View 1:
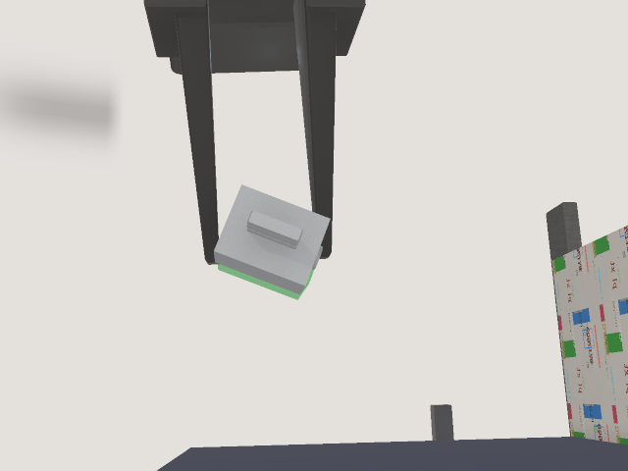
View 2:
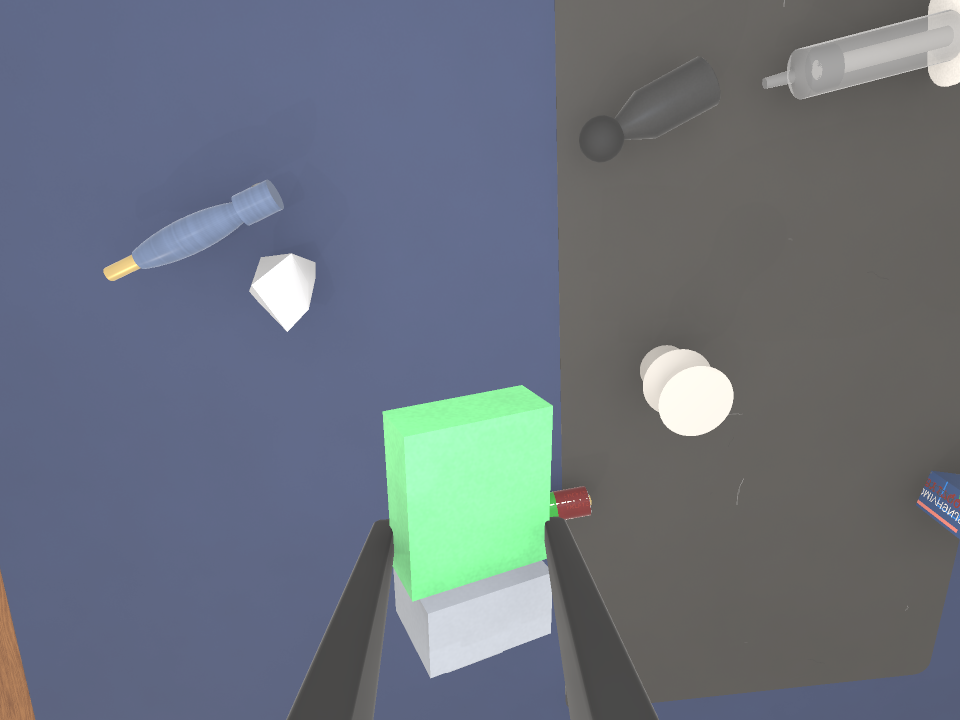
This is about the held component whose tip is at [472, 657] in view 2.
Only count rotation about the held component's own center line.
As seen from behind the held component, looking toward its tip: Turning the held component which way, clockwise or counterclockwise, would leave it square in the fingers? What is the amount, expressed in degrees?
Clockwise, 24°
